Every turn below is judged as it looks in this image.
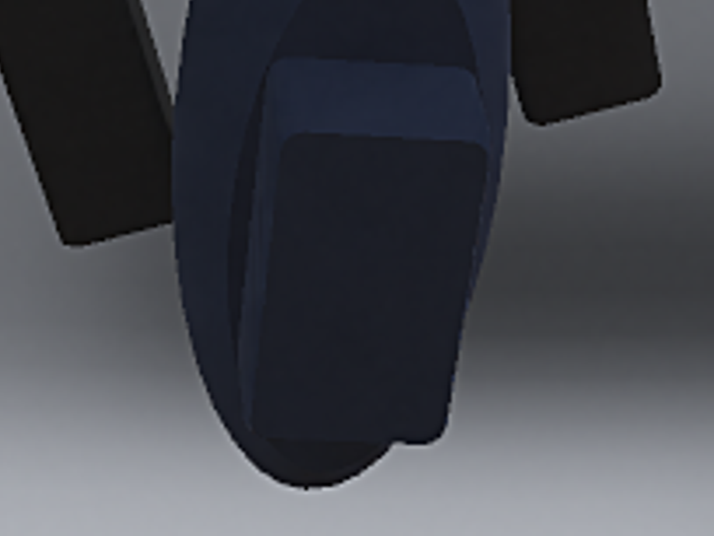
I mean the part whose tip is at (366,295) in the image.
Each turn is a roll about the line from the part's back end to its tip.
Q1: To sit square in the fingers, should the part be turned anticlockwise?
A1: yes
